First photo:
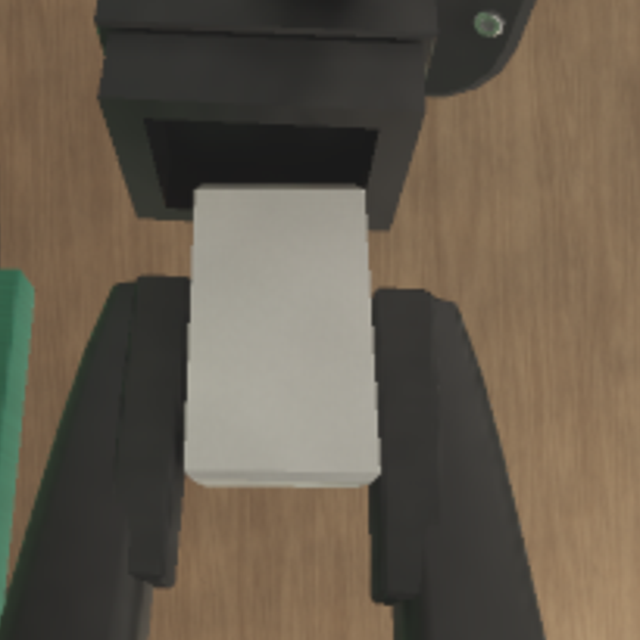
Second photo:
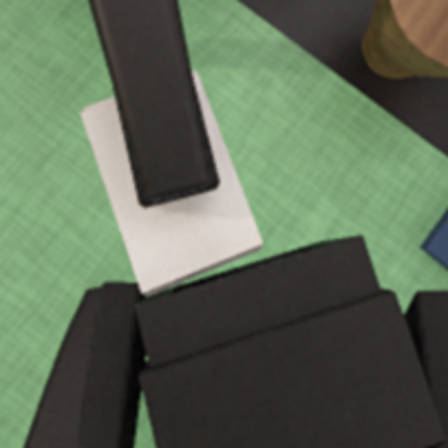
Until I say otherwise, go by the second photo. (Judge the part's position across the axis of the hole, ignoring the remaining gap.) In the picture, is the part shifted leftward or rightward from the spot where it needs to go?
It's shifted leftward.
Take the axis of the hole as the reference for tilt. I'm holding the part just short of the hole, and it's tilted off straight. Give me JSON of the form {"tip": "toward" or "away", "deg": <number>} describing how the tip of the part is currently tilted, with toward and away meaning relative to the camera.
{"tip": "away", "deg": 2.9}
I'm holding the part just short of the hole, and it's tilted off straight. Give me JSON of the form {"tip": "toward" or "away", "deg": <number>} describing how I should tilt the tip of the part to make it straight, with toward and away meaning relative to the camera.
{"tip": "toward", "deg": 2.9}
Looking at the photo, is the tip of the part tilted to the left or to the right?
To the right.
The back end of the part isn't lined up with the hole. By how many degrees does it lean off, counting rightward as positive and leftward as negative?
-4.9°
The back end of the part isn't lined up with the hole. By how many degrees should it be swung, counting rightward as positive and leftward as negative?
+4.9°
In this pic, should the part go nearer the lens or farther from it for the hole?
Farther
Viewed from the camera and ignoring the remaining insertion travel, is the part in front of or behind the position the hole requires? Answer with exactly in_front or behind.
in_front
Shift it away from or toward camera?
Away
